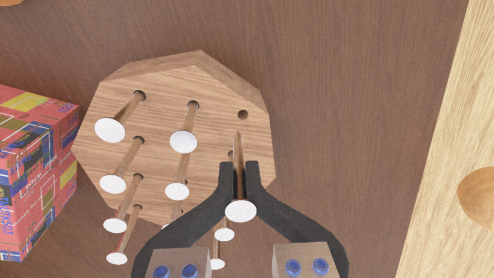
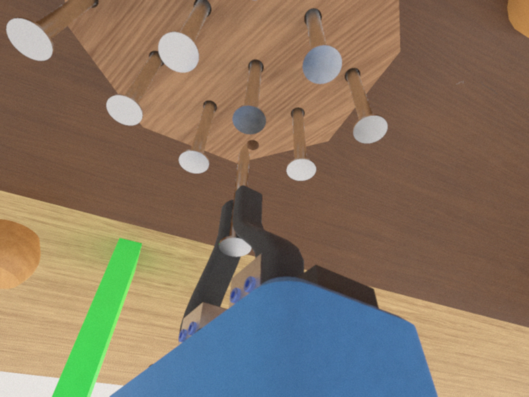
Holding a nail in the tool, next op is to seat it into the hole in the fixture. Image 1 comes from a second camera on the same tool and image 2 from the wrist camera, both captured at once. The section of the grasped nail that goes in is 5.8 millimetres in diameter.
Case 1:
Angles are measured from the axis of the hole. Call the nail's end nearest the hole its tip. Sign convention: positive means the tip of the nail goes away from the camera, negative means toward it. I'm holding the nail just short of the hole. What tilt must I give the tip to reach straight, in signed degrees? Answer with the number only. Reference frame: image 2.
-2
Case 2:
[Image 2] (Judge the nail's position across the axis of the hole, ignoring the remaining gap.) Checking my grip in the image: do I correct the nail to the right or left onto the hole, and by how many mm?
Right, 4.2 mm
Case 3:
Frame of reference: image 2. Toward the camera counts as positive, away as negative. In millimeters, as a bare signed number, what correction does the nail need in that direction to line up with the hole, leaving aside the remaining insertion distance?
-6.9
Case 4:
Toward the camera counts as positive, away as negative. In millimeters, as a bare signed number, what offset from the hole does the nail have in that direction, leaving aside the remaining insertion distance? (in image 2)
6.9
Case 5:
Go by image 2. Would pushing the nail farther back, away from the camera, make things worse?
No
